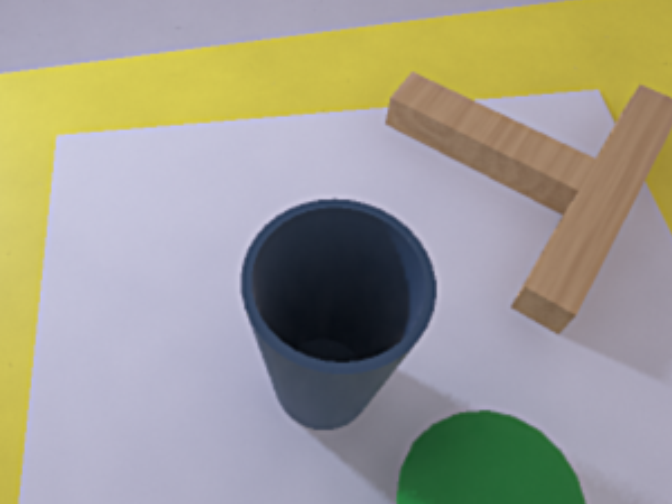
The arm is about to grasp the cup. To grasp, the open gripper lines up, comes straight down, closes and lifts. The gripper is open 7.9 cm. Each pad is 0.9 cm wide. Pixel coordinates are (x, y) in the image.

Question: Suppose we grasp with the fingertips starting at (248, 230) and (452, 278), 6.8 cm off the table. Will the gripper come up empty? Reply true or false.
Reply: true
